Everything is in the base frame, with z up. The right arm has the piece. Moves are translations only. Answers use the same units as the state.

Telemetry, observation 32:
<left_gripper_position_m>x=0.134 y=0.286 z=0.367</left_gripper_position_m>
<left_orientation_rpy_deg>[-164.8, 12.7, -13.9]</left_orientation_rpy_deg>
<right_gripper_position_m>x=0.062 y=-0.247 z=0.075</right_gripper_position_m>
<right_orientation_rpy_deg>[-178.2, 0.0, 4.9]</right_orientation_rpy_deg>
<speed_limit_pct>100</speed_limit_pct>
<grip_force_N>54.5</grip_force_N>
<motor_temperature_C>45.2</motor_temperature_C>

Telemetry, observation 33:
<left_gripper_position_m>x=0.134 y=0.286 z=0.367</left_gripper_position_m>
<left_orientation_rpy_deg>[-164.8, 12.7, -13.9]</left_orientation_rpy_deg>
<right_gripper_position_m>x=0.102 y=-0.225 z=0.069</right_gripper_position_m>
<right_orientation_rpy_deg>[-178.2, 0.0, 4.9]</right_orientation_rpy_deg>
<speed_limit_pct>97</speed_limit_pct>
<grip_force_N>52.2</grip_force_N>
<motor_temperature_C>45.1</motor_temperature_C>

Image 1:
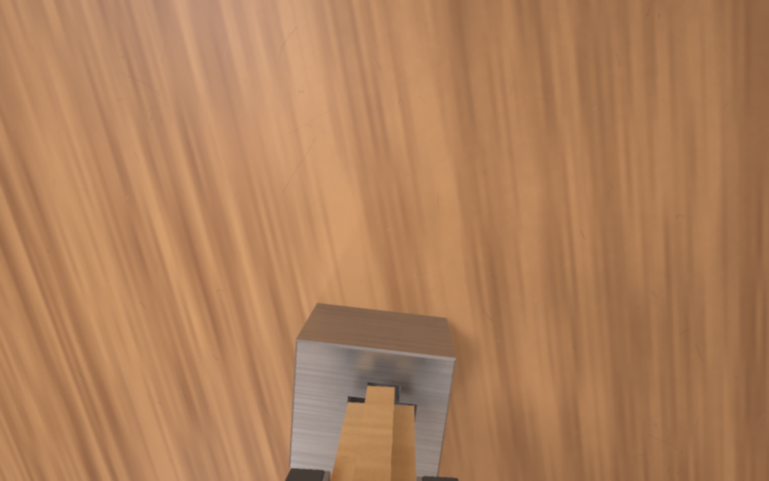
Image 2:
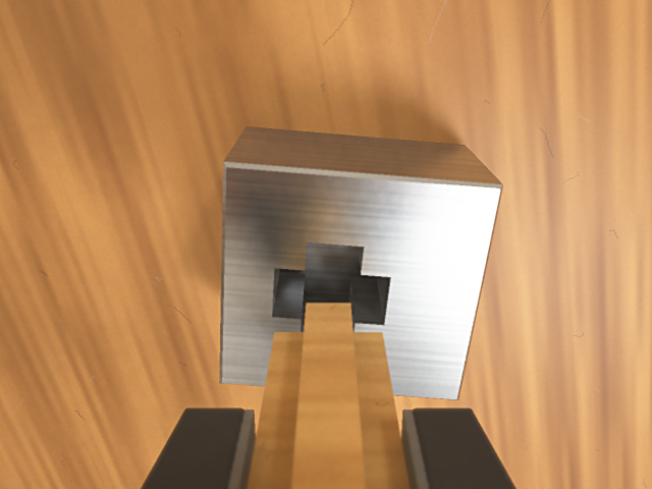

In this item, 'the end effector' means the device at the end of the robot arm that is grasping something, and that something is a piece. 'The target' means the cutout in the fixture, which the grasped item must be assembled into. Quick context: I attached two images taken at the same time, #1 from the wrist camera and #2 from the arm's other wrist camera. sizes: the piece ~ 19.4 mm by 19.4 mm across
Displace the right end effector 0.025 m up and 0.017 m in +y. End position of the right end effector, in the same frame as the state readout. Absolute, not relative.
x=0.102 y=-0.208 z=0.094

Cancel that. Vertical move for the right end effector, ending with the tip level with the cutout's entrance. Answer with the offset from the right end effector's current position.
x=0.000 y=0.000 z=-0.008
